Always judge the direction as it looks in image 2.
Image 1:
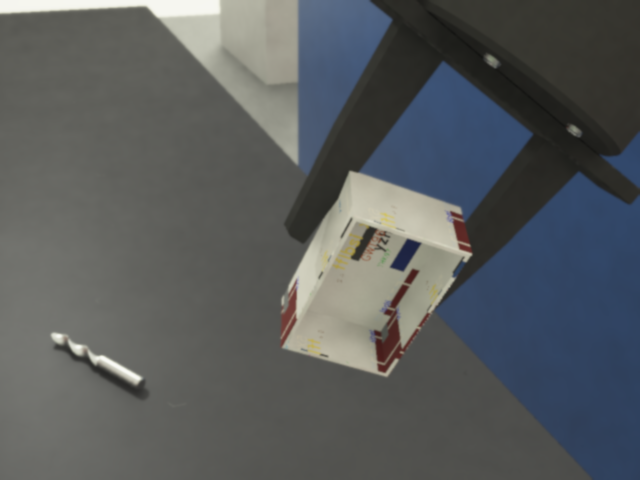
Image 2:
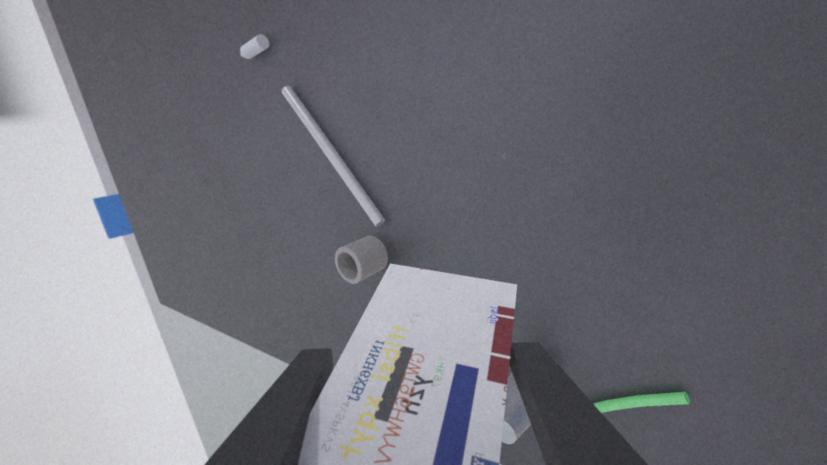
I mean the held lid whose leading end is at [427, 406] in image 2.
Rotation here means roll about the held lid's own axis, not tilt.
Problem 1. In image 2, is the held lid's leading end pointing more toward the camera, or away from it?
away
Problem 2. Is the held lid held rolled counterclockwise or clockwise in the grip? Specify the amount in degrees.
clockwise, 17°
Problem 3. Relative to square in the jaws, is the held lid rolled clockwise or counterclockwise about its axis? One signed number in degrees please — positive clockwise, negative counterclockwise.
17
